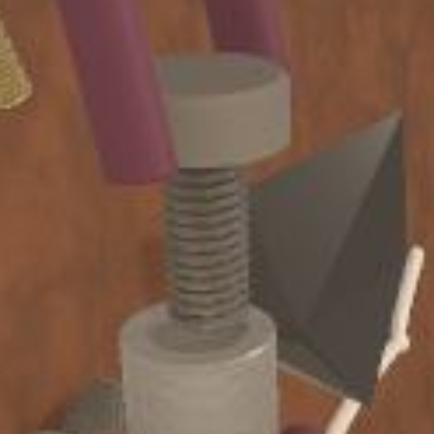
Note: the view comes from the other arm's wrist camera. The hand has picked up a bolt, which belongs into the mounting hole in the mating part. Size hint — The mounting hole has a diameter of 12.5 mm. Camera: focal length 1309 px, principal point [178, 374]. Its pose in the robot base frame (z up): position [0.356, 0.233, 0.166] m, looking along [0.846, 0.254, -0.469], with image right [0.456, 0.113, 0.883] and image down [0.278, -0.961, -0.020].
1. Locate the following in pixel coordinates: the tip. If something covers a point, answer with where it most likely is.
[208, 313]

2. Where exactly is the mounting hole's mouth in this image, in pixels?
[197, 329]

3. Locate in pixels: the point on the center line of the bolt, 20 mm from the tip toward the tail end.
[205, 180]

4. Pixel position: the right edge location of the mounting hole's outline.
[241, 326]

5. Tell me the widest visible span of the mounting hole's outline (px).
89 px

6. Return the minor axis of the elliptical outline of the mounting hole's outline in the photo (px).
40 px

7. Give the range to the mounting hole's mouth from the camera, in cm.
18.3 cm

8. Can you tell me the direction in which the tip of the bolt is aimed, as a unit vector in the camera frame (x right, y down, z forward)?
[0.03, 0.88, 0.48]

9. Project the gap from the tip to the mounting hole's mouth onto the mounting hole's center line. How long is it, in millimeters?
0.3 mm

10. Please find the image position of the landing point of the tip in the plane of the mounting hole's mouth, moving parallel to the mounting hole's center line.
[208, 315]

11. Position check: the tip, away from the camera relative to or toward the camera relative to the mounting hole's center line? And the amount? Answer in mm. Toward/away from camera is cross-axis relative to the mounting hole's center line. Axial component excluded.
Away, 4.1 mm

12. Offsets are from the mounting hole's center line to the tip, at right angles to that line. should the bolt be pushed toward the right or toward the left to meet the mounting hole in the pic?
toward the left

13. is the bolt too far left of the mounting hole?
no

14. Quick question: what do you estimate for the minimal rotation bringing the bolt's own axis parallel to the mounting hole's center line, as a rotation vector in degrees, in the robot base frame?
[-1, -1, 1]

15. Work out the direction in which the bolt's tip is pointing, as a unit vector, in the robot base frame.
[0.67, -0.71, -0.21]

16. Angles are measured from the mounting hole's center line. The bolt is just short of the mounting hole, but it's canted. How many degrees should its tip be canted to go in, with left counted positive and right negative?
-2°

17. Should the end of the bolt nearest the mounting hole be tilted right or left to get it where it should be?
right

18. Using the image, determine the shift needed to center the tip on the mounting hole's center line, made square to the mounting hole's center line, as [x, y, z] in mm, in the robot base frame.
[-3.2, -3.1, 0.1]
